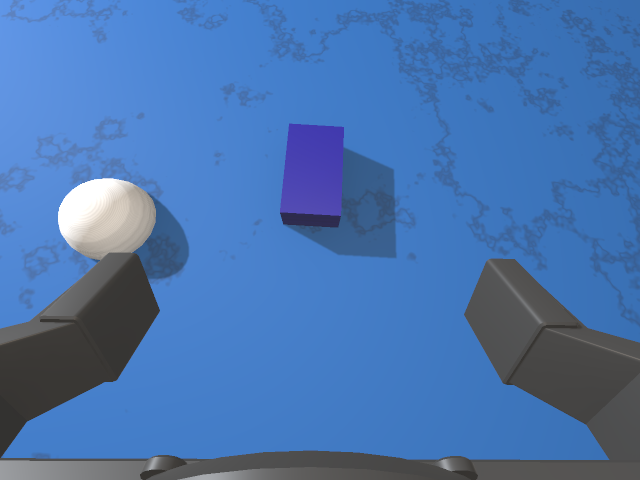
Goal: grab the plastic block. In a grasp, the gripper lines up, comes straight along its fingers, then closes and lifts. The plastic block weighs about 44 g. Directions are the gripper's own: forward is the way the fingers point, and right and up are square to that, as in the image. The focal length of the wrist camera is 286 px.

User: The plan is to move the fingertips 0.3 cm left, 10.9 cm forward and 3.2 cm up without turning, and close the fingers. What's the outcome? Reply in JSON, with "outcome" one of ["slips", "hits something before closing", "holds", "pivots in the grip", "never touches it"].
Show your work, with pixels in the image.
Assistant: Open fingertips: (222, 115) and (400, 120)
Their height above the table: 4.2 cm
Way in: clear.
Between the pads: nothing. They close 1.7 cm to the side of it.
Answer: {"outcome": "never touches it"}

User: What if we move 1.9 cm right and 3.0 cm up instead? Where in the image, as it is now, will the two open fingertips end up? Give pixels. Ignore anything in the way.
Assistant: (192, 197) and (581, 205)

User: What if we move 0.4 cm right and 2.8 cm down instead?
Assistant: (185, 342) and (461, 345)
